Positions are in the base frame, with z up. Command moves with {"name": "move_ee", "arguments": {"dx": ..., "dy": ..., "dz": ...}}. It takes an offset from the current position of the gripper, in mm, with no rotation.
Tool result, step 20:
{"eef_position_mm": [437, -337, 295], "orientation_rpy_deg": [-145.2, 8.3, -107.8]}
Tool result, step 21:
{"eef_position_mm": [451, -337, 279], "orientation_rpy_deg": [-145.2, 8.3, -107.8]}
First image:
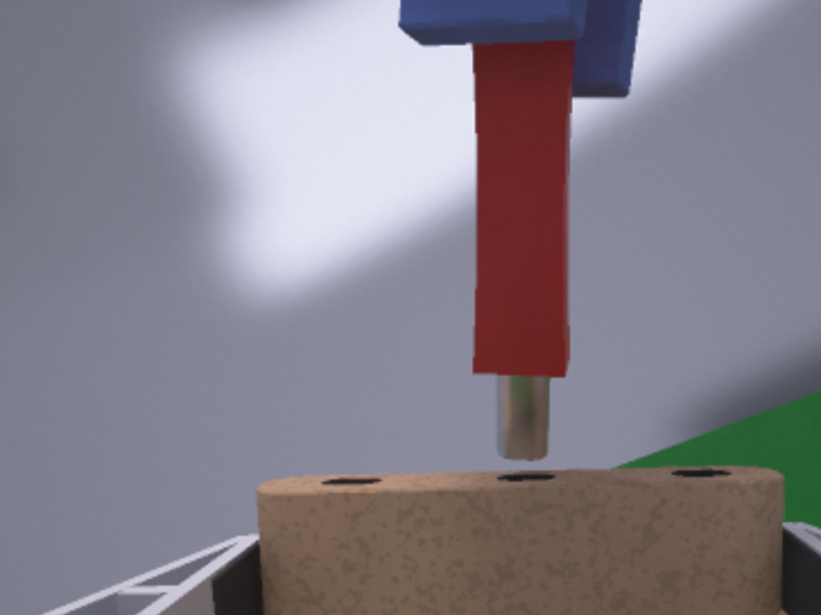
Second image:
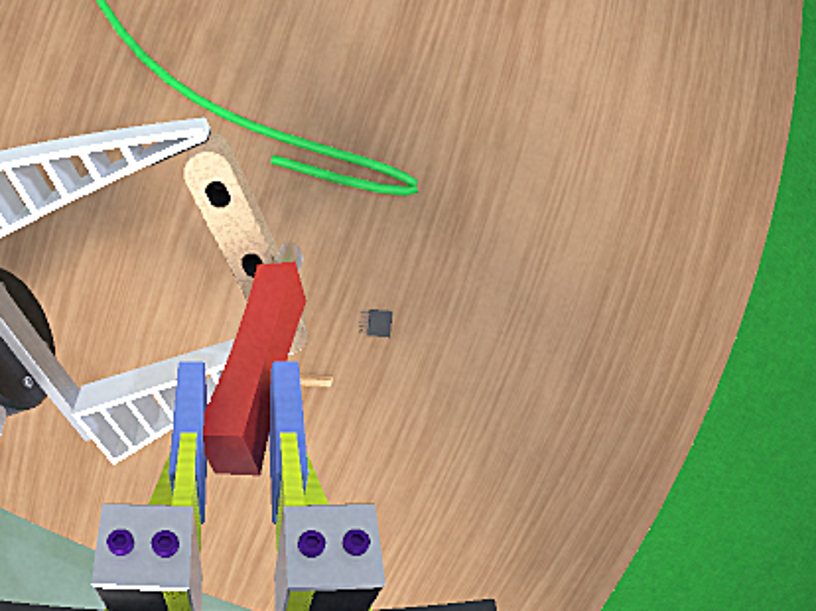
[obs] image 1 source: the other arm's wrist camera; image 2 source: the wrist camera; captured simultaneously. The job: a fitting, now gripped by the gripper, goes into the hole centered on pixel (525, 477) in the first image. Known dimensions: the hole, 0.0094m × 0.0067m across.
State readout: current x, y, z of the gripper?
[451, -337, 279]

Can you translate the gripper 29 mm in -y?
{"name": "move_ee", "arguments": {"dx": 0, "dy": -29, "dz": 0}}

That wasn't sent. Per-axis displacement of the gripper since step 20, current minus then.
[14, 0, -16]
